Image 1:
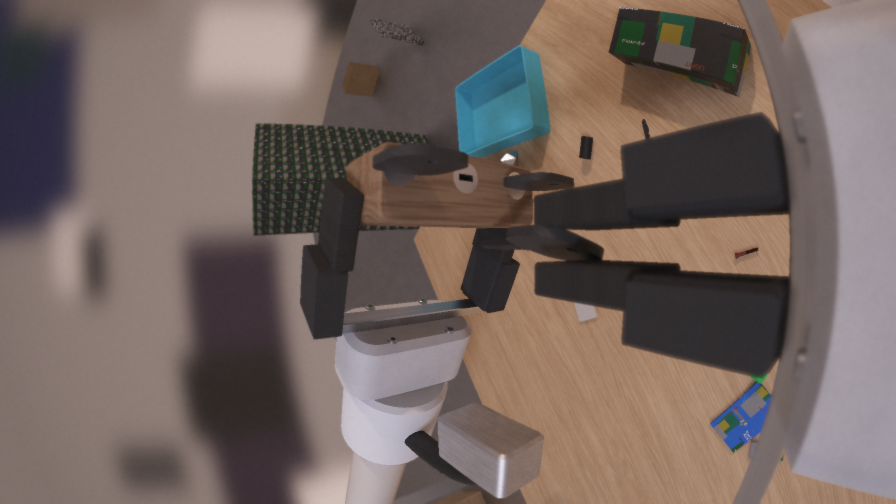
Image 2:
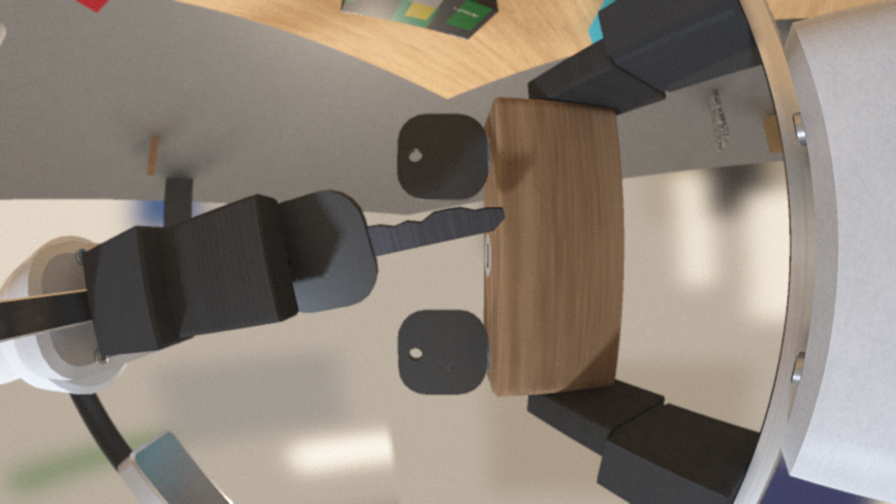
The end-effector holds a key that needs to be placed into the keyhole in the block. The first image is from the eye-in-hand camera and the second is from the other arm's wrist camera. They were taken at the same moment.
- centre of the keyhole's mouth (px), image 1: (465, 177)
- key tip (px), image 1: (484, 245)
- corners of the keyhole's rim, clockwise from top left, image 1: (458, 173), (472, 175), (472, 182), (458, 180)
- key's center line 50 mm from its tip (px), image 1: (570, 244)
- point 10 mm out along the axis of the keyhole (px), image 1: (482, 174)
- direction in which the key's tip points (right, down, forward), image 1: [-0.41, -0.01, 0.91]
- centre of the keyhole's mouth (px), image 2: (487, 255)
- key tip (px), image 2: (503, 212)
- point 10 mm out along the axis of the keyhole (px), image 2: (454, 255)
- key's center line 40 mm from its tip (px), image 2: (326, 251)
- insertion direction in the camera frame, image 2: [1.00, 0.00, 0.02]
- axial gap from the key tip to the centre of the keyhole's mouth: 0.4 mm
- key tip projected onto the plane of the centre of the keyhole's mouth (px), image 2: (505, 212)
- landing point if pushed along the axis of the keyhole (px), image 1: (484, 245)
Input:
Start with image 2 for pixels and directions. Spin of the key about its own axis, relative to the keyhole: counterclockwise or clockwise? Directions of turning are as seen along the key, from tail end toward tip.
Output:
clockwise
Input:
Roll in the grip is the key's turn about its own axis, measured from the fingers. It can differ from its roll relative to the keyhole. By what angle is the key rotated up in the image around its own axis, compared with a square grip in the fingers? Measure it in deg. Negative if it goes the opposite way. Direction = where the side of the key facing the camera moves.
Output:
-17
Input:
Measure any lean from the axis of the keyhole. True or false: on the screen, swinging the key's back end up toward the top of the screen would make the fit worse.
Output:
False
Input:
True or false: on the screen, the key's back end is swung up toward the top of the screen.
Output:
False
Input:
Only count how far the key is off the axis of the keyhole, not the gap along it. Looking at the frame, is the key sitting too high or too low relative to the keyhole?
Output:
Too high
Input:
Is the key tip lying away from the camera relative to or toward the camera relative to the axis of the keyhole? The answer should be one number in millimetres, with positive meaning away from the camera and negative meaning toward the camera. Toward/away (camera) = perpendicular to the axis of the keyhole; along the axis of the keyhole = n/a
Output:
-26.8
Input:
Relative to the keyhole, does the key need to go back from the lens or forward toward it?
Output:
Back from the lens, 26.8 mm.
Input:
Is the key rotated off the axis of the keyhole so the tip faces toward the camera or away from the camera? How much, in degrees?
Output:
toward, 1°
